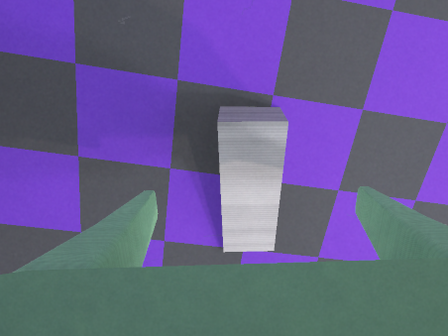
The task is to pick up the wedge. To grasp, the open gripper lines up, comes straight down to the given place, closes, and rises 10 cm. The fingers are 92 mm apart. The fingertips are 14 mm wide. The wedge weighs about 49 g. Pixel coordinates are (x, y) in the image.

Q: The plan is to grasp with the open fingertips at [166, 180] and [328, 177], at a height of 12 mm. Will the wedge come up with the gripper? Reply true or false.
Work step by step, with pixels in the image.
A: Way in: clear.
The fingers overlap it by 9 mm from their tips.
Width at the pads: 32 mm
Once gripped, the pads press on it head-on.
Weight: about 49 g
Center of mass: [250, 171], 4 mm horizontally from the middle of where it's gripped
The pads can hold that.
Answer: true
